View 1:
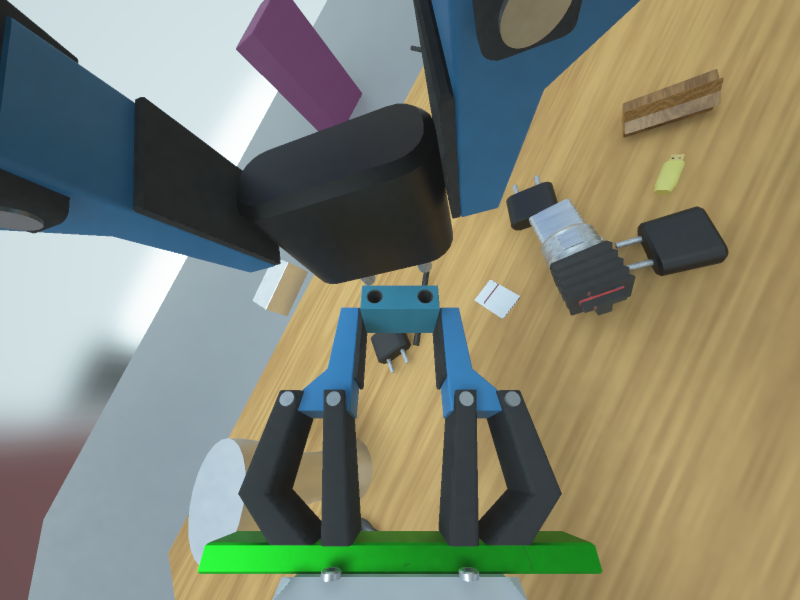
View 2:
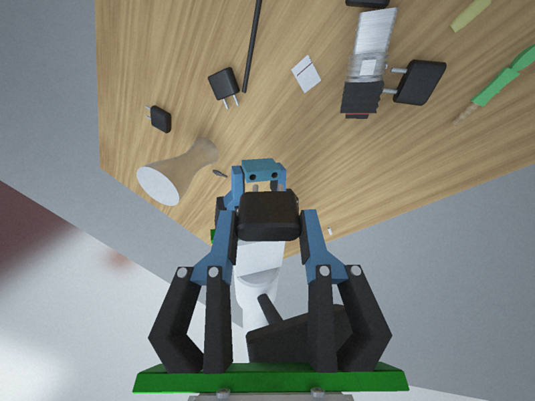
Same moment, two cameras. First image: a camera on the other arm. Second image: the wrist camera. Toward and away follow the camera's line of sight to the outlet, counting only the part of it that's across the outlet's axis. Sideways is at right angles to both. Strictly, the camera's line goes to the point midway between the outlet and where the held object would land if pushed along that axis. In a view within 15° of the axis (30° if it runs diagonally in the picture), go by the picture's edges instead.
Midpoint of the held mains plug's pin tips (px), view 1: (397, 273)
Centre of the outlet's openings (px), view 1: (399, 296)
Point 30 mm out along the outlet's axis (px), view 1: (399, 242)
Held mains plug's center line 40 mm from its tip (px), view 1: (339, 181)
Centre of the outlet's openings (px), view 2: (263, 176)
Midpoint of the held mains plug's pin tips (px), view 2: (267, 185)
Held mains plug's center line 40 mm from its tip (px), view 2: (268, 226)
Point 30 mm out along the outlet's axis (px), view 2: (275, 196)
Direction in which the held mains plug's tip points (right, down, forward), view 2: [0.00, -0.68, 0.73]
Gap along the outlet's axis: 0.015 m
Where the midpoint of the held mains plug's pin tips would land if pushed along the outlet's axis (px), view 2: (262, 176)
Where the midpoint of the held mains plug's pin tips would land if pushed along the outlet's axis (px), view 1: (397, 296)

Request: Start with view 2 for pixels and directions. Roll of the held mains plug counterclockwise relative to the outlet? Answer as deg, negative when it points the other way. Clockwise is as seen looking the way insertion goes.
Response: 5

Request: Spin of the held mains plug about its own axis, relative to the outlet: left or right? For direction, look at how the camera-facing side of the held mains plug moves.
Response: Left

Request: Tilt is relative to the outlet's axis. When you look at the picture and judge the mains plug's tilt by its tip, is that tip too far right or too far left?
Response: The tip is too far right.

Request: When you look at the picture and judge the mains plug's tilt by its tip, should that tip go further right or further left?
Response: The tip should go further left.

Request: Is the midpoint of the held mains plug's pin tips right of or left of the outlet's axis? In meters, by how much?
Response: Left, 0.001 m

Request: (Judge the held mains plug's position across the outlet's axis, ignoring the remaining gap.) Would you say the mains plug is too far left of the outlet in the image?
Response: Yes

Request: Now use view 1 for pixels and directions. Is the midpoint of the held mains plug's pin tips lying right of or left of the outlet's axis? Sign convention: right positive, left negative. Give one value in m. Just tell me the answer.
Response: -0.001

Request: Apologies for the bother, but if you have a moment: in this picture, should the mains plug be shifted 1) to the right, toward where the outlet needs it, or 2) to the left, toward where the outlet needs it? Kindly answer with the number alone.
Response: 1
